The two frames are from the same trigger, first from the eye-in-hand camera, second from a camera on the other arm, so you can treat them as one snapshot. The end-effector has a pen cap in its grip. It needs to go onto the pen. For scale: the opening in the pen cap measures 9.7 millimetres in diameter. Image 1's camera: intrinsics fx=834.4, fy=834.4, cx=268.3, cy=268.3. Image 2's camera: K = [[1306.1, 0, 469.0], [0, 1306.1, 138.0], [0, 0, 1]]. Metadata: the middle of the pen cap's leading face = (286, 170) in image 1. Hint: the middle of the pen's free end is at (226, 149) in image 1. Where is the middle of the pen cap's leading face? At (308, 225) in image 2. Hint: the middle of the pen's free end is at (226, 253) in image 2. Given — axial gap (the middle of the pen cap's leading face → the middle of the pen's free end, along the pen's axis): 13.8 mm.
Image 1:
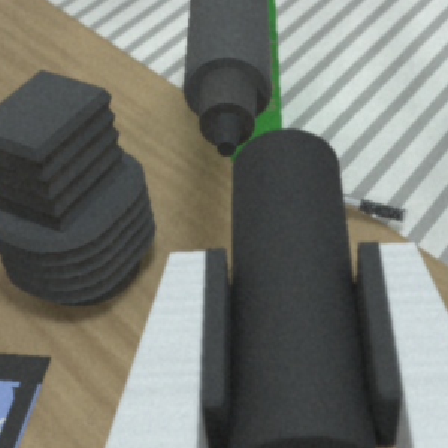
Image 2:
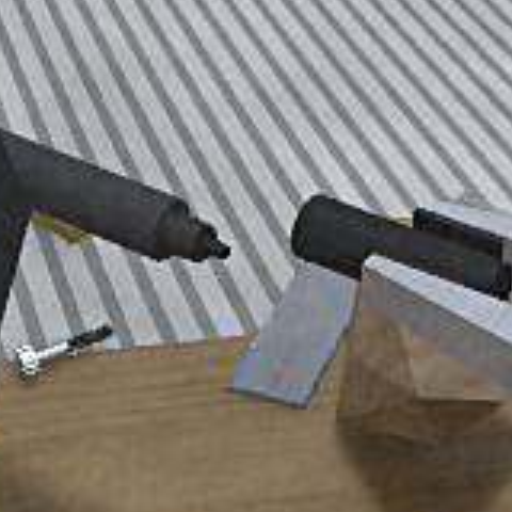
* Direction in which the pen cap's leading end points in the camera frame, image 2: [-0.88, -0.30, 0.36]
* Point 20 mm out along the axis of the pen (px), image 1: (224, 252)
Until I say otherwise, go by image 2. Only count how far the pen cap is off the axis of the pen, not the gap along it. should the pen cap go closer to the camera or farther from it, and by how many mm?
closer to the camera, 0.7 mm
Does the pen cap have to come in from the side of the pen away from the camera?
Yes
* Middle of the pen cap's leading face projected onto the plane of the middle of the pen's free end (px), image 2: (249, 202)
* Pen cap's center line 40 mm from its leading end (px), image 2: (493, 295)
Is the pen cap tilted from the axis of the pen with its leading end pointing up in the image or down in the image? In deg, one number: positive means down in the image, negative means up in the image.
0.0
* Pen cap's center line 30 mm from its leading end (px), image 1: (297, 373)
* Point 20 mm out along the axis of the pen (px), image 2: (313, 287)
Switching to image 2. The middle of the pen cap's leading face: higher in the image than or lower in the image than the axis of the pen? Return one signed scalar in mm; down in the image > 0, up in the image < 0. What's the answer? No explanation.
-10.7
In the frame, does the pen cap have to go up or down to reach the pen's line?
It has to go down in the frame.
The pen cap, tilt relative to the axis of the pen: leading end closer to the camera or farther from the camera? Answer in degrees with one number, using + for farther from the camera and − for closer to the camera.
0.0
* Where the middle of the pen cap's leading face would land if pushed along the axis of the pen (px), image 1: (282, 102)
